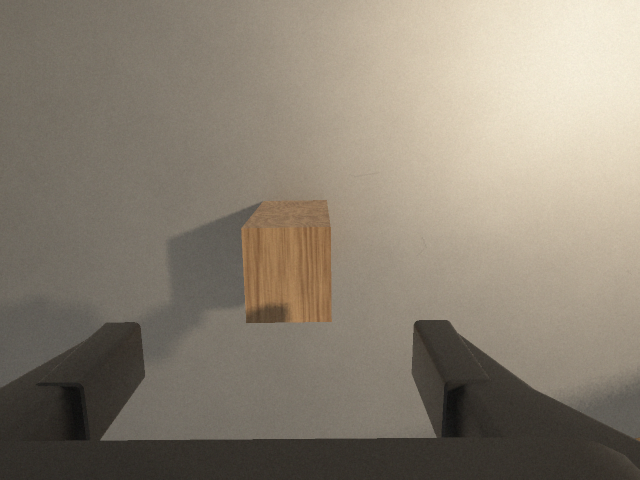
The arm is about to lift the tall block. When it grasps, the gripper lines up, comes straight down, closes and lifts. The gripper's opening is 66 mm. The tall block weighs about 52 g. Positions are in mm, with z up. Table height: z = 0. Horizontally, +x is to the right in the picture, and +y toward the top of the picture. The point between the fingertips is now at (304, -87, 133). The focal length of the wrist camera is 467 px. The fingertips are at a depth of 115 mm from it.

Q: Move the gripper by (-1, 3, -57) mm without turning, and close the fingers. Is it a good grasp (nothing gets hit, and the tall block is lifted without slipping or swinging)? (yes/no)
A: no
